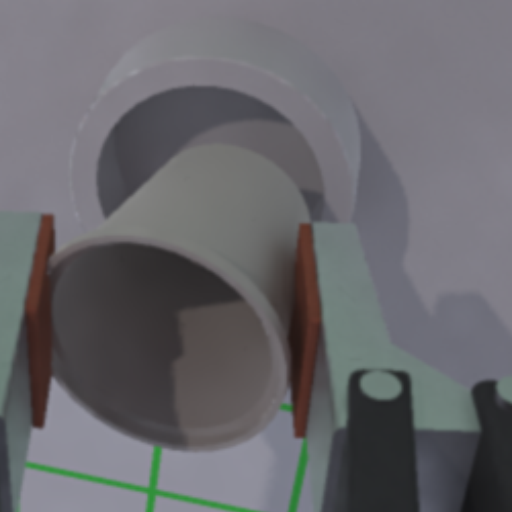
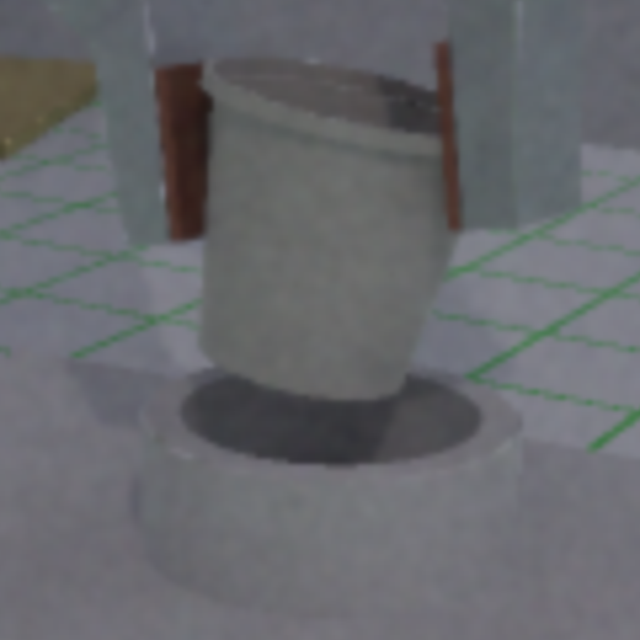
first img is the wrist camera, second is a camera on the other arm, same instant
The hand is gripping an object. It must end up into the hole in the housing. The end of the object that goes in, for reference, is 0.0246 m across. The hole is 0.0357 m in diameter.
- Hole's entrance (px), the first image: [208, 192]
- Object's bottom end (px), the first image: [230, 214]
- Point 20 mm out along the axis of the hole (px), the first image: [185, 259]
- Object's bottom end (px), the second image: [300, 362]
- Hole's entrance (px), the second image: [330, 412]
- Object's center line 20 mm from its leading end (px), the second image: [336, 199]
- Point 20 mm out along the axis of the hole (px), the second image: [335, 248]
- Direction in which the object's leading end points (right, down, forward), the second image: [-0.19, 0.93, 0.32]
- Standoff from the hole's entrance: 0.0054 m
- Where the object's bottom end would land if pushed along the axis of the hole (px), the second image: [299, 405]
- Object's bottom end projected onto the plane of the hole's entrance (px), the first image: [235, 197]
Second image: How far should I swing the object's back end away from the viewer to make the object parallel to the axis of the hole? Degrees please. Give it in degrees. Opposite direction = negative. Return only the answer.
-1
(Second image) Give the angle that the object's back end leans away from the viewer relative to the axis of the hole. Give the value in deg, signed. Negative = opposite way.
1
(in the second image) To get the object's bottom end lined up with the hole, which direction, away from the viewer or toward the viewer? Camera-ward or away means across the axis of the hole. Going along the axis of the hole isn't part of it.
Toward
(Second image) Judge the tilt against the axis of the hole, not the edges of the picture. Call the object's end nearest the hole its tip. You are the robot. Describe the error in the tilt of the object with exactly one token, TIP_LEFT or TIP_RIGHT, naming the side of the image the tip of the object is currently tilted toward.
TIP_LEFT
